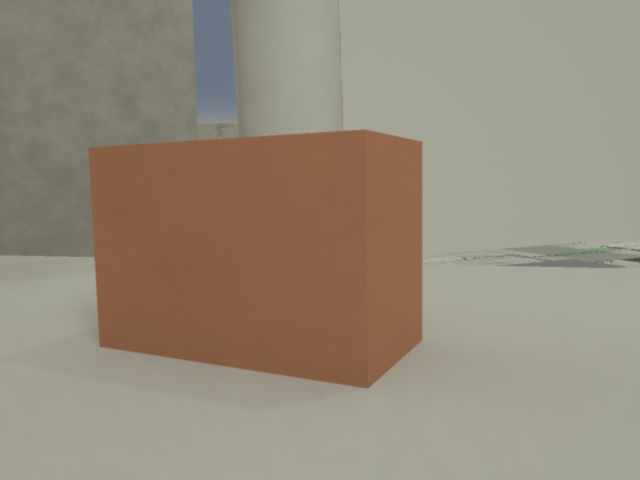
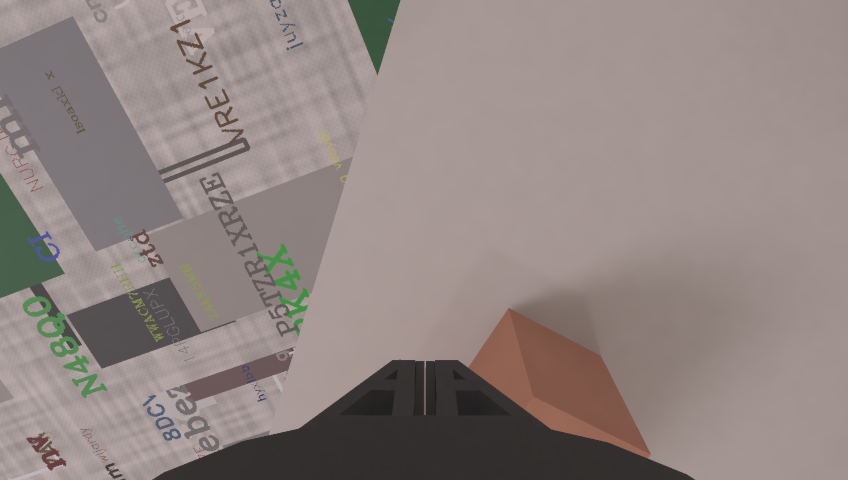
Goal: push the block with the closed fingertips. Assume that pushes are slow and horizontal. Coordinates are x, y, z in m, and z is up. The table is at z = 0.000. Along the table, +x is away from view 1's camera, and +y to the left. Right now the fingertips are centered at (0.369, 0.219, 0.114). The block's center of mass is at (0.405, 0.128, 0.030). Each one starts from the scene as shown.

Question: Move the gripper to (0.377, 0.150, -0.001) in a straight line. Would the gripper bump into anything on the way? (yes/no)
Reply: yes

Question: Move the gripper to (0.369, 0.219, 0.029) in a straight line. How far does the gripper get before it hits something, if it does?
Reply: All the way

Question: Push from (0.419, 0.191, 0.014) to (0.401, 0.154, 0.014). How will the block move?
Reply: It slides, and turns counterclockwise by about 25° (seen from above).

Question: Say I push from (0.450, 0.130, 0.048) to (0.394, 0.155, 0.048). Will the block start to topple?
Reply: No.
